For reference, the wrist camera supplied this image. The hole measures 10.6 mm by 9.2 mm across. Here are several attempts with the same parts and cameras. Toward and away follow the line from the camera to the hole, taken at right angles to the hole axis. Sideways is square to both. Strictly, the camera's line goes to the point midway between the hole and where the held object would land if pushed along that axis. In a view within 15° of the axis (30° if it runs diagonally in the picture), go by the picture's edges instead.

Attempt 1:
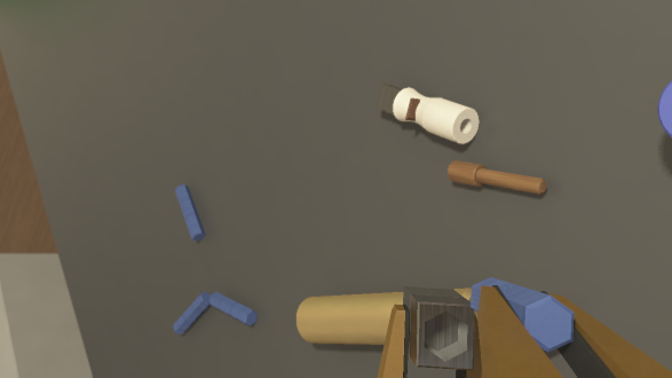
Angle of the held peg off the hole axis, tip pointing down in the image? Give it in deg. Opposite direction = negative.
3.0

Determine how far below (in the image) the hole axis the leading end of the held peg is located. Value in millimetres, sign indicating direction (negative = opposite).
-8.1

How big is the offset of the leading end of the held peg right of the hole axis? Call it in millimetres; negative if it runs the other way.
9.4

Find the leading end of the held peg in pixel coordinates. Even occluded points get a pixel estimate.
(488, 298)

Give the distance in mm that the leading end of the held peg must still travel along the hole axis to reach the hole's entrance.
0.4 mm

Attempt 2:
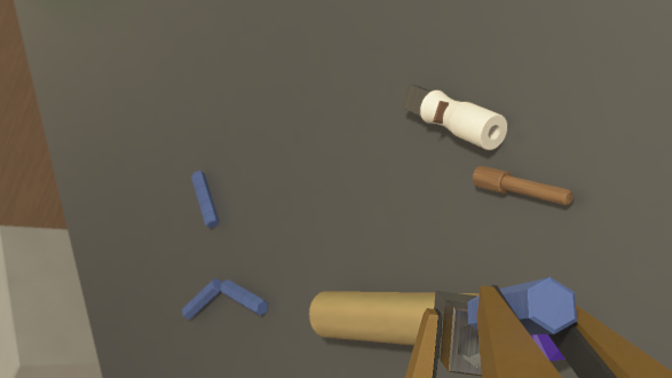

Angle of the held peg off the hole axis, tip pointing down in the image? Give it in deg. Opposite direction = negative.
12.6

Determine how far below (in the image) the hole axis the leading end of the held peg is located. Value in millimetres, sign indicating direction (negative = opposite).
-6.8

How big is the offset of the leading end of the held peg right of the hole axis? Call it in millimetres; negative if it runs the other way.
0.8

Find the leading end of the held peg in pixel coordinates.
(485, 314)

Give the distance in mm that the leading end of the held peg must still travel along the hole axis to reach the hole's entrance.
2.8 mm

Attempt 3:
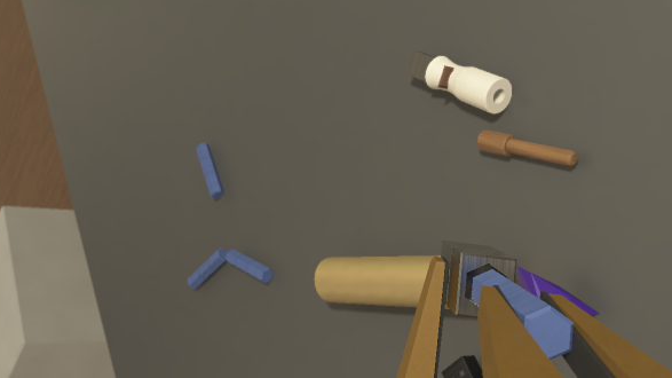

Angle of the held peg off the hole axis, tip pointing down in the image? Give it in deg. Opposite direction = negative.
0.0

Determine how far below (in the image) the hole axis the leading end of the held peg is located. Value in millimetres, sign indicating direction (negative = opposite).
0.0

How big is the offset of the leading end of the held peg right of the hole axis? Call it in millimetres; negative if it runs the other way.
0.0

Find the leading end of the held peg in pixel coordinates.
(489, 289)

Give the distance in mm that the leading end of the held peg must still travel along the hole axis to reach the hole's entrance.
3.0 mm

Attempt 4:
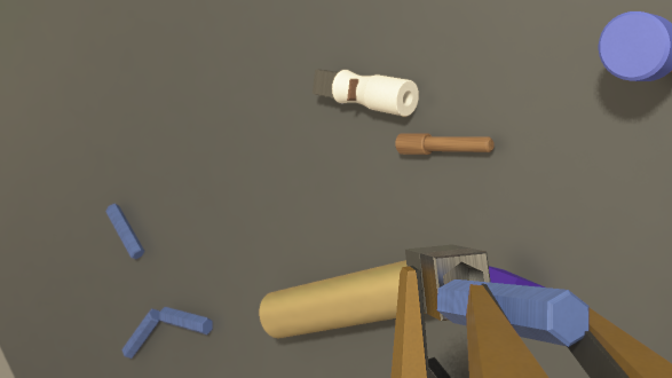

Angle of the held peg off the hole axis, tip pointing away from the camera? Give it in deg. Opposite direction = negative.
-7.5

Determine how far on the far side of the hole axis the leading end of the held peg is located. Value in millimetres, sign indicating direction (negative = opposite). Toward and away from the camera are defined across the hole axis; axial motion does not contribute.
-2.4

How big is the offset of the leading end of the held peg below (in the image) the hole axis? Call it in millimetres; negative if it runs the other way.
3.9

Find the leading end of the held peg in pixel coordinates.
(452, 300)

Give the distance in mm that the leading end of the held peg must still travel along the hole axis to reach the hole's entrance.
2.4 mm
